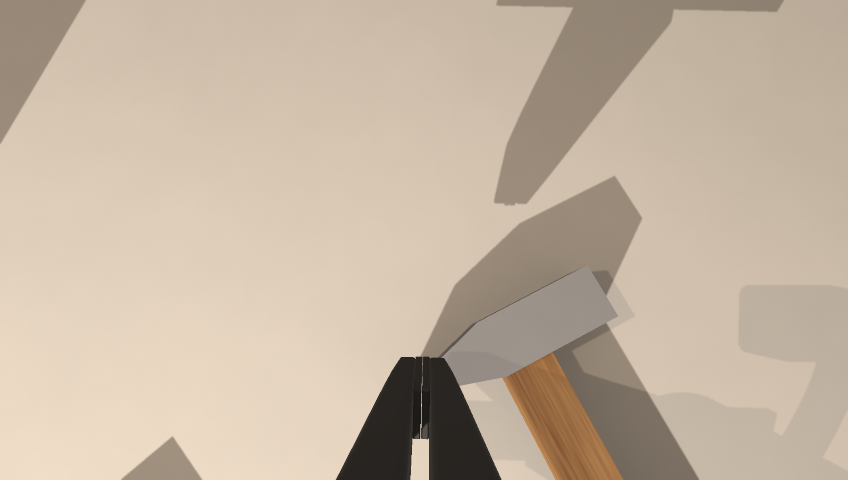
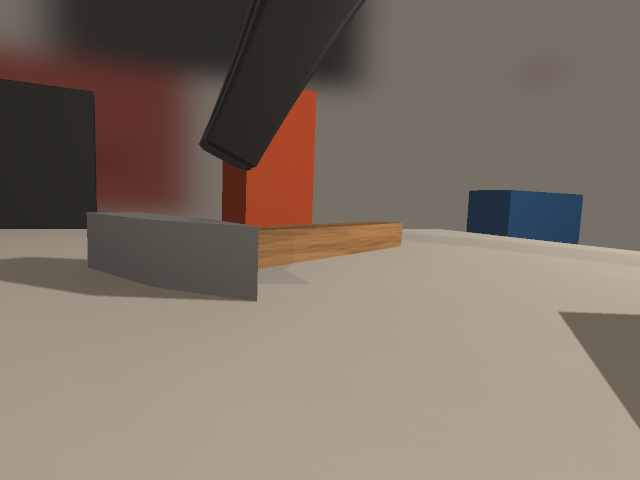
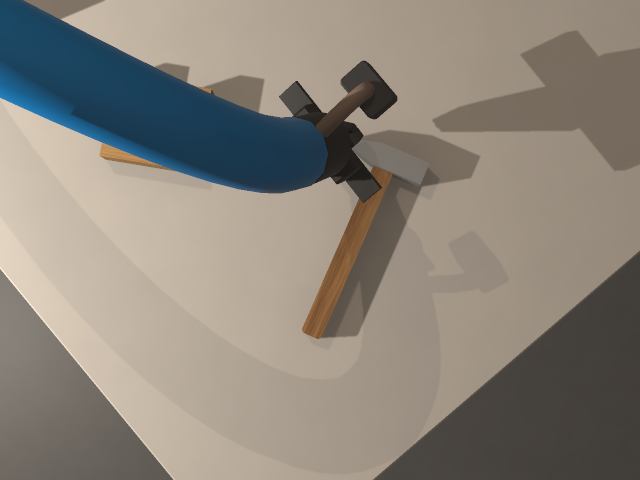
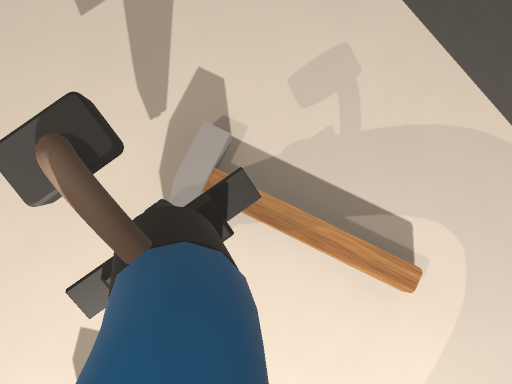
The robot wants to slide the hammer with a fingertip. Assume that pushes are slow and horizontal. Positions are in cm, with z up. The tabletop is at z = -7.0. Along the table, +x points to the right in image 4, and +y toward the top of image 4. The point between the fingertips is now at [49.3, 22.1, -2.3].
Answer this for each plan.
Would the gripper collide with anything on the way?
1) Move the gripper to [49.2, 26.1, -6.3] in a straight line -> Yes.
